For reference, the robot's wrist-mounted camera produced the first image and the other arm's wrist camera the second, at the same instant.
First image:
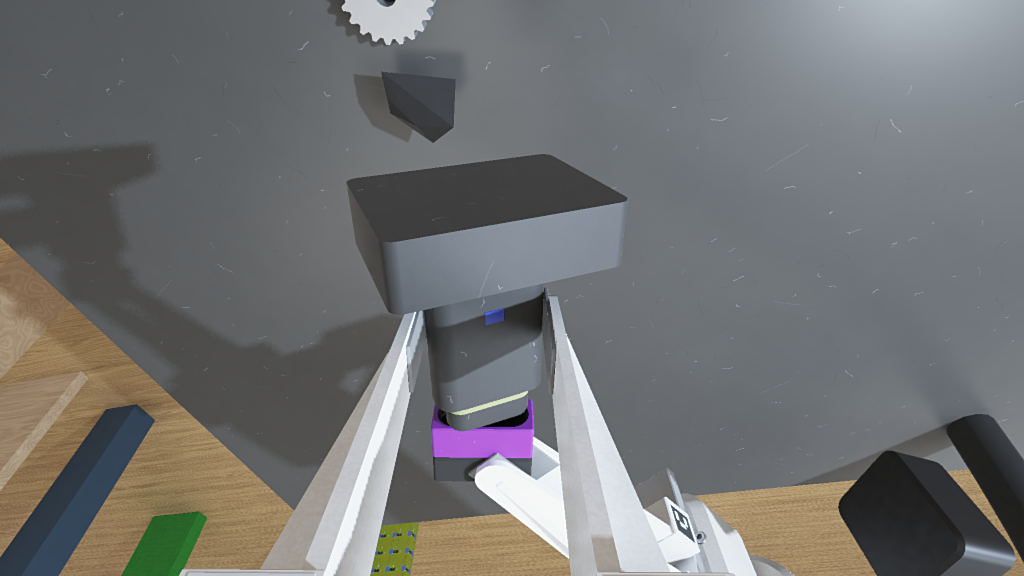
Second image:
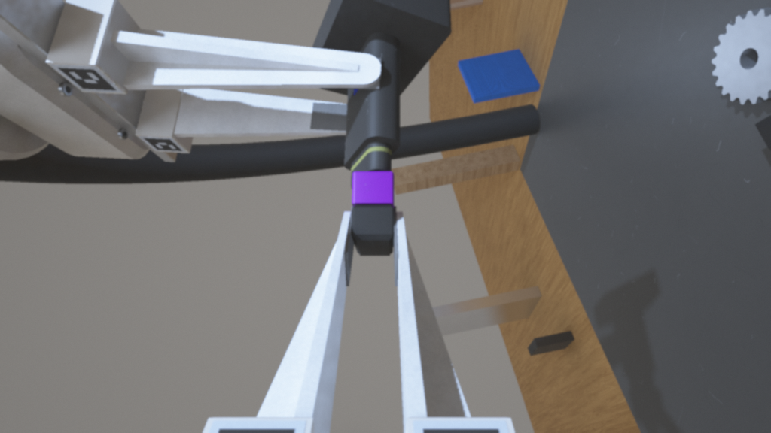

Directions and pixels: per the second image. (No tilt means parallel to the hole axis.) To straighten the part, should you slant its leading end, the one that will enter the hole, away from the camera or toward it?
away
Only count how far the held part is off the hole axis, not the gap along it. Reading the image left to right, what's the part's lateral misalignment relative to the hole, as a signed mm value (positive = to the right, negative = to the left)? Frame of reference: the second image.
-2 mm
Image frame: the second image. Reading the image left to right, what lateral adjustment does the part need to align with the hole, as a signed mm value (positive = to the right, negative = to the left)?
+2 mm
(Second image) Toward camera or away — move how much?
2 mm away from the camera.
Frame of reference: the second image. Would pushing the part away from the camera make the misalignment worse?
No
